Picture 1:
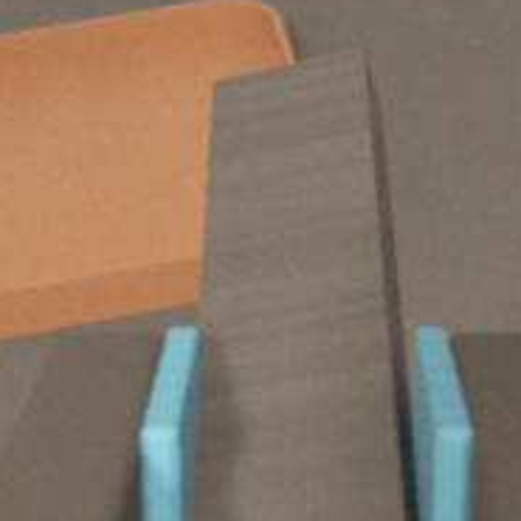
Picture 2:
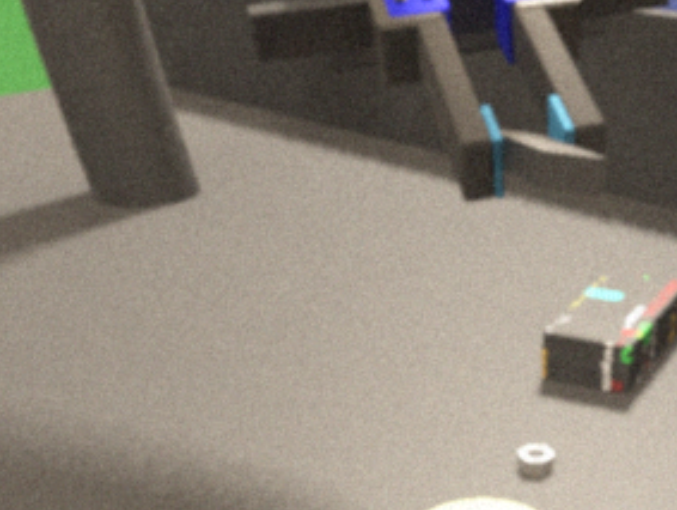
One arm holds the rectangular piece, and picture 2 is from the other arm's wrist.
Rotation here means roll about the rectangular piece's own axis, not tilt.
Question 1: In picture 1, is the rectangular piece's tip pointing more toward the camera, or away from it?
Away

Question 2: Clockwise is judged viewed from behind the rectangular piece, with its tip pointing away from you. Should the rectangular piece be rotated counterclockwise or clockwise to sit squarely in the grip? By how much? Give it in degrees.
Clockwise, 14.8°

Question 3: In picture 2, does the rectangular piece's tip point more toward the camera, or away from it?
Toward
